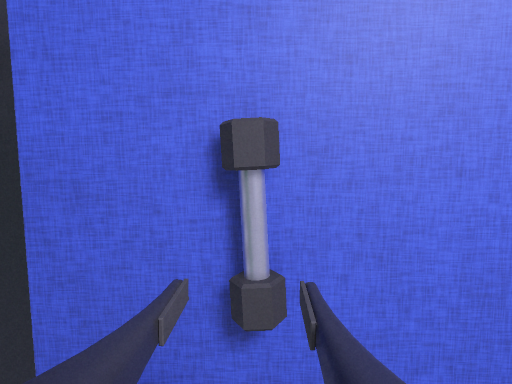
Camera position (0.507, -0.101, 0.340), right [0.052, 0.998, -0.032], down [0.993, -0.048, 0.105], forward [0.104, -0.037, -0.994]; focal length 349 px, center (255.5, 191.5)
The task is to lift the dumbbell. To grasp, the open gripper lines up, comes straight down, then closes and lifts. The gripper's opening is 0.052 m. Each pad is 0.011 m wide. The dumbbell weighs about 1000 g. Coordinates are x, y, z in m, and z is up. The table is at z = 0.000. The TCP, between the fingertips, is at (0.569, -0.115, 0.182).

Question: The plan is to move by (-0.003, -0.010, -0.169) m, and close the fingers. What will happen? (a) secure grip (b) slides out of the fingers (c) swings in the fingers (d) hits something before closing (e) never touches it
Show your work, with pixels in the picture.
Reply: Open fingertips: (218, 218) and (272, 219)
Their height above the table: 0.013 m
Way in: clear.
The fingers overlap it by 0.022 m from their tips.
Width at the pads: 0.024 m
Once gripped, the pads press on it head-on.
Weight: about 1000 g
Center of mass: (254, 223), 0.002 m horizontally from the middle of where it's gripped
The pads can hold that.
Answer: a

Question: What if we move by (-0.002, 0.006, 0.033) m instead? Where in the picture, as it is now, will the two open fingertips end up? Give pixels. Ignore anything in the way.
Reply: (185, 317) and (324, 321)

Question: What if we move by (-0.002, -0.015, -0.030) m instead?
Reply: (173, 267) and (266, 268)
